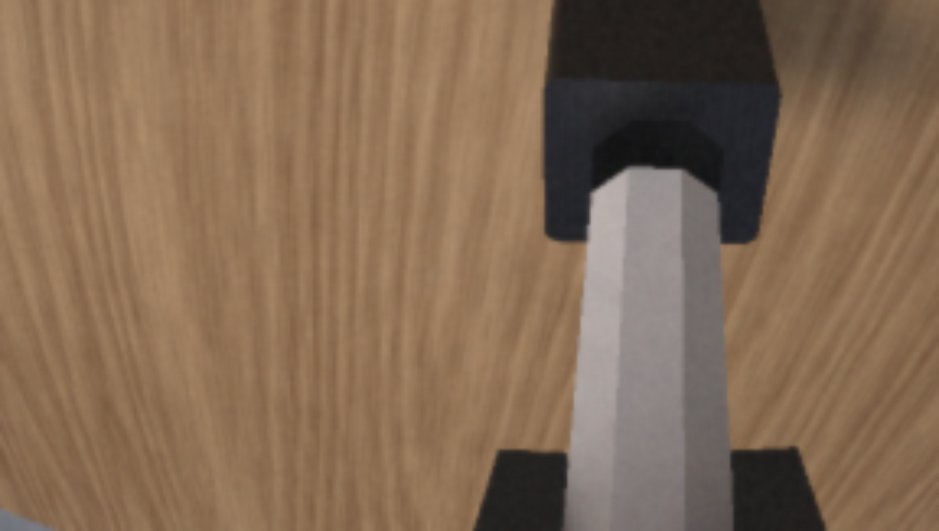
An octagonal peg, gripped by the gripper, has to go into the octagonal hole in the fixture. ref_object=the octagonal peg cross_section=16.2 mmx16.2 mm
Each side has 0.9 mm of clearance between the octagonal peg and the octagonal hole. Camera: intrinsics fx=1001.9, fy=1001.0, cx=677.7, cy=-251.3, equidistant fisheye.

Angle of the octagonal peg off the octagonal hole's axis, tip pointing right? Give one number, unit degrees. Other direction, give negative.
3
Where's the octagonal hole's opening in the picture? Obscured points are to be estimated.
(657, 169)
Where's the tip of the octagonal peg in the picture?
(655, 208)
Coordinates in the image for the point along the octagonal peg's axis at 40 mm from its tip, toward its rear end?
(650, 468)
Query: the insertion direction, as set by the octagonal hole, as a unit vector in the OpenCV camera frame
[-0.05, -0.32, 0.95]
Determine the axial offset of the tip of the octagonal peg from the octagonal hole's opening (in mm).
7.2 mm
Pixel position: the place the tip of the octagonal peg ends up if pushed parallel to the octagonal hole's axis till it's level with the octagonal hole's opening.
(653, 172)
